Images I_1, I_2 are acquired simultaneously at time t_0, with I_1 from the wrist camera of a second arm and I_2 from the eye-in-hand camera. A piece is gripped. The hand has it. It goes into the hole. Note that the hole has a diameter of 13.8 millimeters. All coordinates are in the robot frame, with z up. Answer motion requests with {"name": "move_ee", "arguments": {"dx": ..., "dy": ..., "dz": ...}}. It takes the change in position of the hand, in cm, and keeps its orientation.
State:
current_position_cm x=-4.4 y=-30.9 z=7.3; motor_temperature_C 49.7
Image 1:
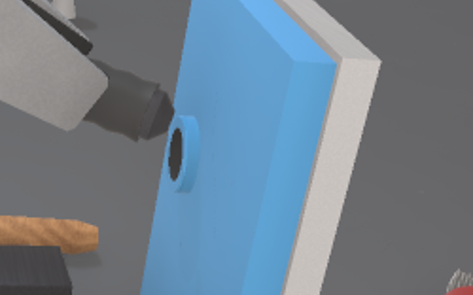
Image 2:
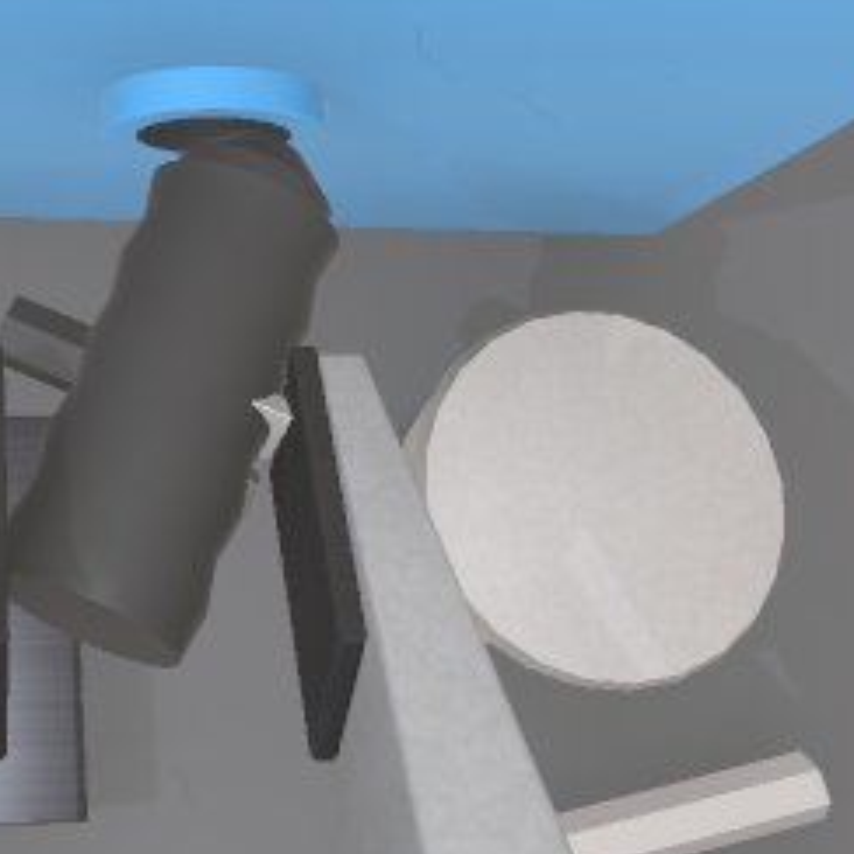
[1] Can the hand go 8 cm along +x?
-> {"name": "move_ee", "arguments": {"dx": 8.0, "dy": 0.0, "dz": 0.0}}
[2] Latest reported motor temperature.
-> 49.7 C
